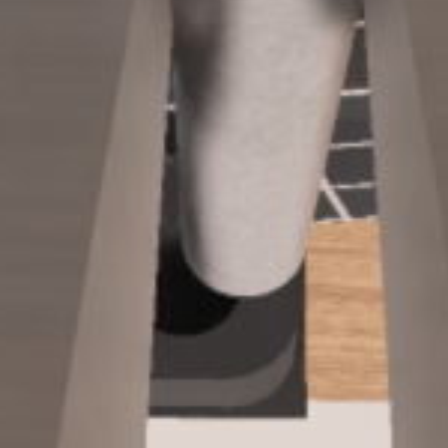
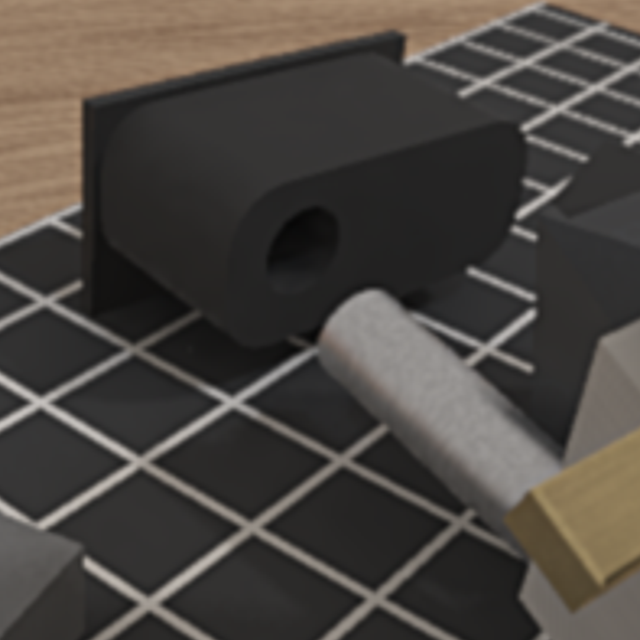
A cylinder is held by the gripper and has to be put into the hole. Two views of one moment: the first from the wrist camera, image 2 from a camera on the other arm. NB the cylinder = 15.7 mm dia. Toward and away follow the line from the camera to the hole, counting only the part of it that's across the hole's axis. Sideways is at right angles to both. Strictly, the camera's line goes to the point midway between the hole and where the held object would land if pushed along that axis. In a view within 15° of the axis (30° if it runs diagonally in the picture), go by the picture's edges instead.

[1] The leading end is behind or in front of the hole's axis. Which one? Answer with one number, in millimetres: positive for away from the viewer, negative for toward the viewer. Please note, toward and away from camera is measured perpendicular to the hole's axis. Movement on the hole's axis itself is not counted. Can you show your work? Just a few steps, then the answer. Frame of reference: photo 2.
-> Photo 2: leading end at (356, 331), hole at (303, 250)
Photo 1: leading end at (244, 237), hole at (184, 279)
Let g be the gap along the axis, d the offset away from photo 2's camera, and s the offset downward in photo 2
s ≈ 6.2 mm
In photo 2 it looks 14.4 mm out along the axis: 0.76 g + 0.65 d - 0.01 s = 14.4
In photo 1 it looks 2.7 mm out along the axis: 0.22 g + 0.84 d + 0.5 s = 2.7
Solving: g = 25.0 mm, d = -7.0 mm
=> -7.0

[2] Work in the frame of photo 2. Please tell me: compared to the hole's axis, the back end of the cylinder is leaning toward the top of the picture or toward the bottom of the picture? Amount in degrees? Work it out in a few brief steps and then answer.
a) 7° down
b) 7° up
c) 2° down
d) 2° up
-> Leading end at (356, 331)
30 mm back along its center line: (477, 442)
If it were straight, that would be at (488, 422)
The difference has a component of 23.0 px toward the bottom of the picture
At about 6.68 px/mm, that's 23.0 / 6.68 = 3.4 mm
Its back end leans asin(3.4 / 30) = 7° that way, so its leading end points toward the top of the picture
=> a

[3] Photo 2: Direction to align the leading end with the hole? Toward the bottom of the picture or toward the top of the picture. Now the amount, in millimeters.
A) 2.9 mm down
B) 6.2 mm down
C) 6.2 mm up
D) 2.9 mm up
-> C

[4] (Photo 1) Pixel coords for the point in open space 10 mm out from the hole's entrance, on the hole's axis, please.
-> (179, 264)

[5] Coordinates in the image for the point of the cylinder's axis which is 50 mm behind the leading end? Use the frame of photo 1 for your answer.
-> (261, 36)

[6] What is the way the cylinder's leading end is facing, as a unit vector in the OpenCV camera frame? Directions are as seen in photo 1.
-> [-0.05, 0.57, 0.82]

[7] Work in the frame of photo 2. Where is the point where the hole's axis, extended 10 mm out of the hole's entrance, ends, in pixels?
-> (340, 275)

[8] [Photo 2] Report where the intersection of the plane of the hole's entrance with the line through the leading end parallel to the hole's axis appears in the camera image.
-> (262, 265)

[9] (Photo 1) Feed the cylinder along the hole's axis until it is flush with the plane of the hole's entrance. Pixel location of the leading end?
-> (247, 277)

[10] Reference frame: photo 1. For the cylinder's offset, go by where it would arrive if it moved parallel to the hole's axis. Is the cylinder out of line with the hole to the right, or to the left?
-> right

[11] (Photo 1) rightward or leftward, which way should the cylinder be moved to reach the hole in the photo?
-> leftward
